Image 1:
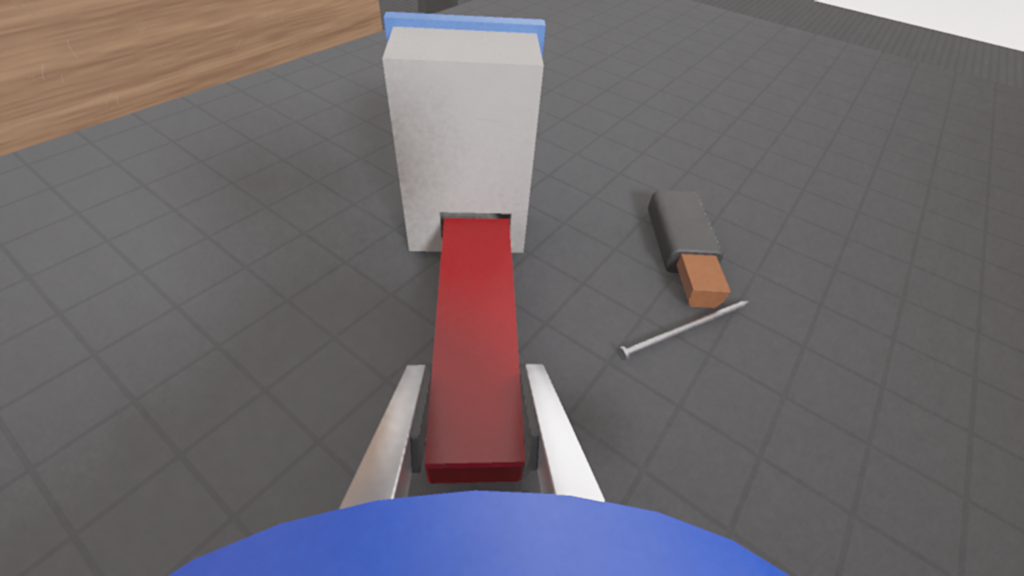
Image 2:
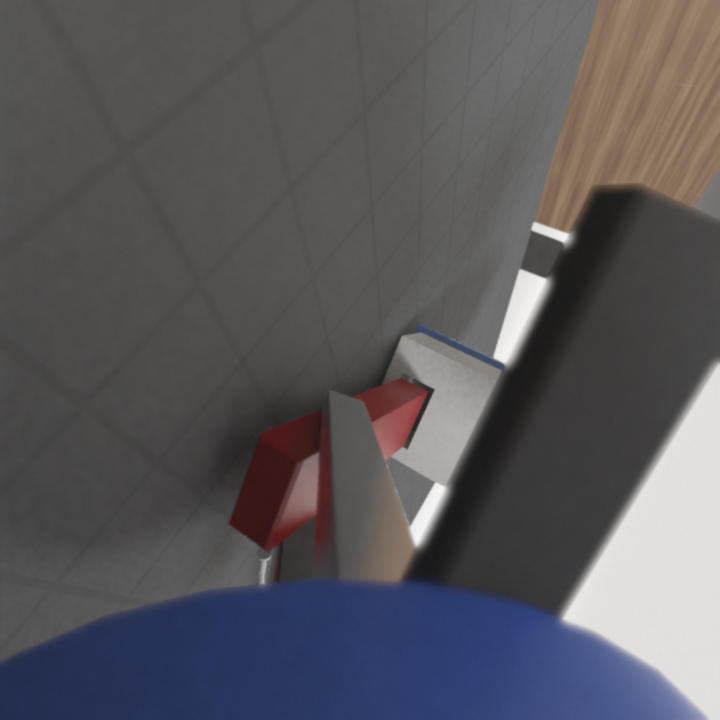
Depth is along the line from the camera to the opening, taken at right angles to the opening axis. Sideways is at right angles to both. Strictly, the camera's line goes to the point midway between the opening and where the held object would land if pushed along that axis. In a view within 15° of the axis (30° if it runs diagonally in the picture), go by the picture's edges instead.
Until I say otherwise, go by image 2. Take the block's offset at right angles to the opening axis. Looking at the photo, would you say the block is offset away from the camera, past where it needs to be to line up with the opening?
Yes
